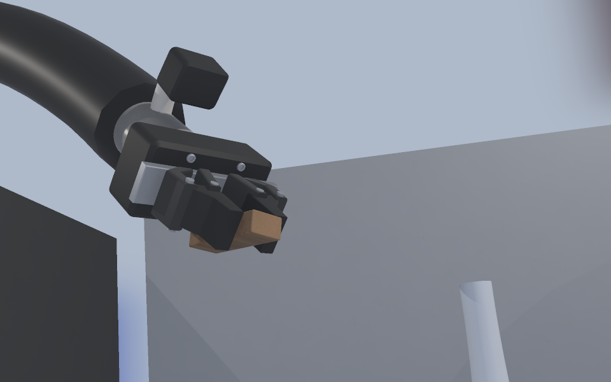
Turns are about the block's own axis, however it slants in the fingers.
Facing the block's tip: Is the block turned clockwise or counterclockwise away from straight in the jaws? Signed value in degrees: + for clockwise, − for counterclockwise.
8

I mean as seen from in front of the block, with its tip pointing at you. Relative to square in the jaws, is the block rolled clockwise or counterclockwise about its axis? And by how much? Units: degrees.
8° clockwise

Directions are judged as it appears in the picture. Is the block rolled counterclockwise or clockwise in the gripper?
clockwise
